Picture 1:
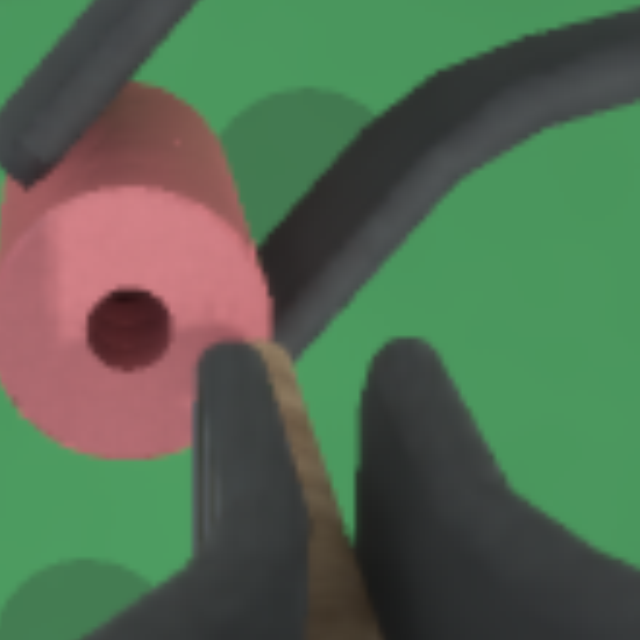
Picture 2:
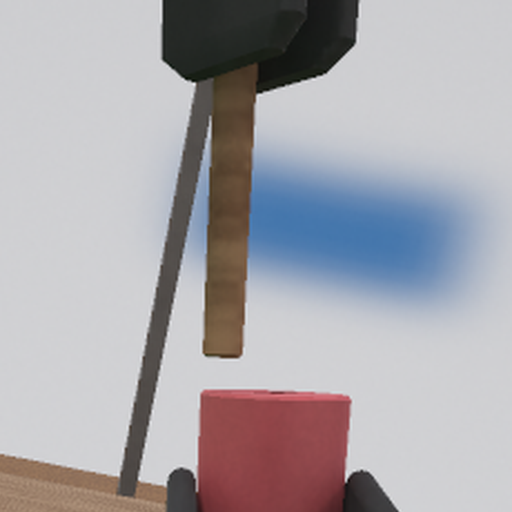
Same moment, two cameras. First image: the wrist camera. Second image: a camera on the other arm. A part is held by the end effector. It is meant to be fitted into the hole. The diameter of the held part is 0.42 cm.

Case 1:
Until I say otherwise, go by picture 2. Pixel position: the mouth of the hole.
(275, 392)
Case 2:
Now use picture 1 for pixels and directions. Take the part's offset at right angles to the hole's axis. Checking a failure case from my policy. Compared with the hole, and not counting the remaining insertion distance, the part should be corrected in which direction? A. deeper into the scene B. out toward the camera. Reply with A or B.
B
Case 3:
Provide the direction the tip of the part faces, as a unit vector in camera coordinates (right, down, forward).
[0.00, -0.41, 0.91]
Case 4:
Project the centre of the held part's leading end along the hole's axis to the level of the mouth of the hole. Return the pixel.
(250, 353)
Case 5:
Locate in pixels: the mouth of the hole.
(129, 329)
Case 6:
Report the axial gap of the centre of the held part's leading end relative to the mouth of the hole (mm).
3.5 mm
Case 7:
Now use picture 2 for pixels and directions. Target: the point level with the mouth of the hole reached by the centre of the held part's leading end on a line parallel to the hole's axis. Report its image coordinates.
(220, 392)
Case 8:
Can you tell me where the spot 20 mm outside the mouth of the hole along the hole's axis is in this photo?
(287, 196)
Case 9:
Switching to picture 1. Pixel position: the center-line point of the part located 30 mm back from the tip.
(315, 596)
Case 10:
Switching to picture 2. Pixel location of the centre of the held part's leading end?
(222, 357)
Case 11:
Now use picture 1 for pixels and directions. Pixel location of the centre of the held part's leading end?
(255, 372)
